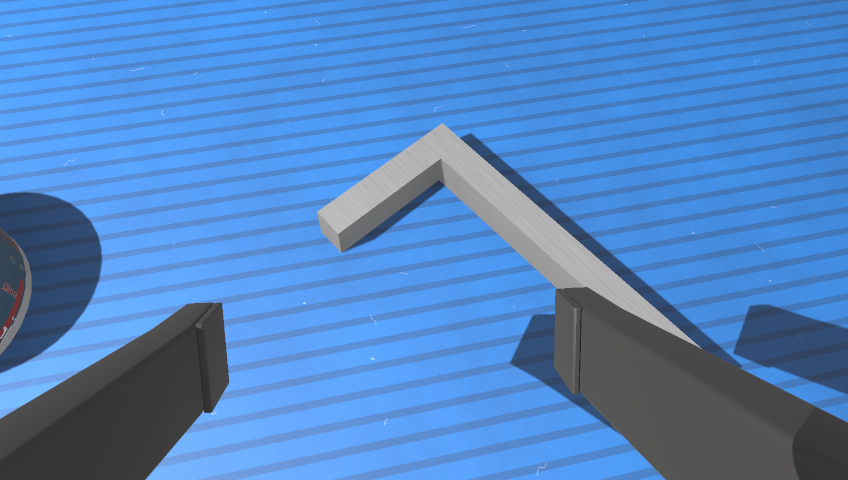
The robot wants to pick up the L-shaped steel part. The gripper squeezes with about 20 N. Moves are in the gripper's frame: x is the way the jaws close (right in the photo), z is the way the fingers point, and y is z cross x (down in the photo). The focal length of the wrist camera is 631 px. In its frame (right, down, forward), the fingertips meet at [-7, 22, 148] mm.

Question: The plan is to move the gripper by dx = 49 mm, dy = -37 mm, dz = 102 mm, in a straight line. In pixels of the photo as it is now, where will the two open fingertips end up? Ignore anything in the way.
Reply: [414, 150] and [611, 144]

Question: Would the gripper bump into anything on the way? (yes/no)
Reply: no
